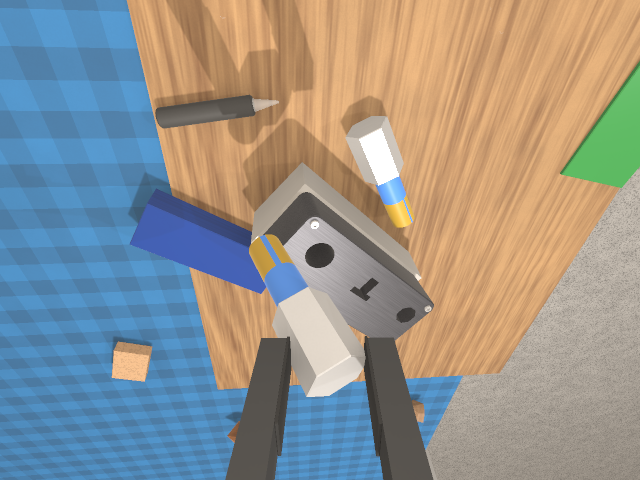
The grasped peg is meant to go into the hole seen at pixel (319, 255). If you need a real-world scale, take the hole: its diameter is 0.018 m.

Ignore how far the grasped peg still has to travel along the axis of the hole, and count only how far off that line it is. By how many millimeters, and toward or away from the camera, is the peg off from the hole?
18 mm toward the camera.
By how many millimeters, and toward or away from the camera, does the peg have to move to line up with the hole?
18 mm away from the camera.
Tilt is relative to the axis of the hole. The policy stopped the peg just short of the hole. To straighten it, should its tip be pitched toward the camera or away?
Its tip should be pitched away from the camera.
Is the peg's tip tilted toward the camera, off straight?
Yes.
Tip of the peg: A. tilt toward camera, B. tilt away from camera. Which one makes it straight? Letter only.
B
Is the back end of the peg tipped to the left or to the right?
right
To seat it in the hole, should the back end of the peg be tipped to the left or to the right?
left
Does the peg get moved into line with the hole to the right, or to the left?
right
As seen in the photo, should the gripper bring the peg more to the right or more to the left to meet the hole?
It should bring it more to the right.
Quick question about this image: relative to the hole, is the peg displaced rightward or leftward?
It's displaced leftward.
